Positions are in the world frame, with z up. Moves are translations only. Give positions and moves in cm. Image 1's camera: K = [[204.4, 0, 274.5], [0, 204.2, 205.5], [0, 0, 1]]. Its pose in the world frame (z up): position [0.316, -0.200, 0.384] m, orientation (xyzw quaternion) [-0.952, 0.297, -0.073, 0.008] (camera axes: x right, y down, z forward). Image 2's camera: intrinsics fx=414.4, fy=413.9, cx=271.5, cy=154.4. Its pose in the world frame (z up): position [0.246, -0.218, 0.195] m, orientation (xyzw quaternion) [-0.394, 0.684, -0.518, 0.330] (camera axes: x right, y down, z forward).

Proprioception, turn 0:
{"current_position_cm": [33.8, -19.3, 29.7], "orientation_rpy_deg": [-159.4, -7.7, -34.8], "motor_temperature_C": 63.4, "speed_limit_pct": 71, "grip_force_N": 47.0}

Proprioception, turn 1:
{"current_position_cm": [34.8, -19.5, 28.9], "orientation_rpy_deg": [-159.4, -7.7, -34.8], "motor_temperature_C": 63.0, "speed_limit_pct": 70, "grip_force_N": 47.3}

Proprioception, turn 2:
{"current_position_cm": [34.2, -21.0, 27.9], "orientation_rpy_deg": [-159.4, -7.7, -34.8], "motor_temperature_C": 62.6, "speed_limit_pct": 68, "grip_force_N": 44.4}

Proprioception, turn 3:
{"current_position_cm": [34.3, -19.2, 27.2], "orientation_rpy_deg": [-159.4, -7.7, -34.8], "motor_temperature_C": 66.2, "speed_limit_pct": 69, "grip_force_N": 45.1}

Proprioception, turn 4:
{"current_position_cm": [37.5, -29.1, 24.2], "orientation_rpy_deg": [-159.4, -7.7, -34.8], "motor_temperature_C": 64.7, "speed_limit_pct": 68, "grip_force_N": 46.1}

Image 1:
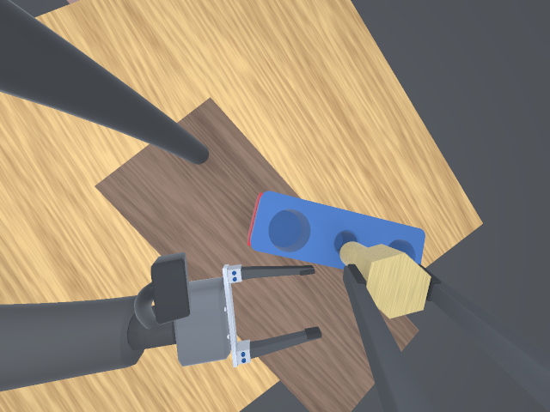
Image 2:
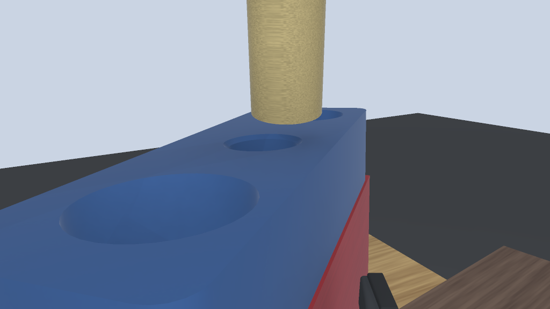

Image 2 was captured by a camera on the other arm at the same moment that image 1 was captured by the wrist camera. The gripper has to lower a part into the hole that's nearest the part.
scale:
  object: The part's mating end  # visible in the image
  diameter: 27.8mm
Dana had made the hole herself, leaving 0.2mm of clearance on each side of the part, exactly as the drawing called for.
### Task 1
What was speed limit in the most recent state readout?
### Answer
68%
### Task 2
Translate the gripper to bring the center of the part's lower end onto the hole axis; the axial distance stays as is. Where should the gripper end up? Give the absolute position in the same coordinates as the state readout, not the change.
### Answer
[38.1, -28.3, 24.2]
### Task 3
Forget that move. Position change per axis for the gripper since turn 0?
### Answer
[3.7, -9.8, -5.5]
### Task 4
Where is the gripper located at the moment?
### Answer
[37.5, -29.1, 24.2]
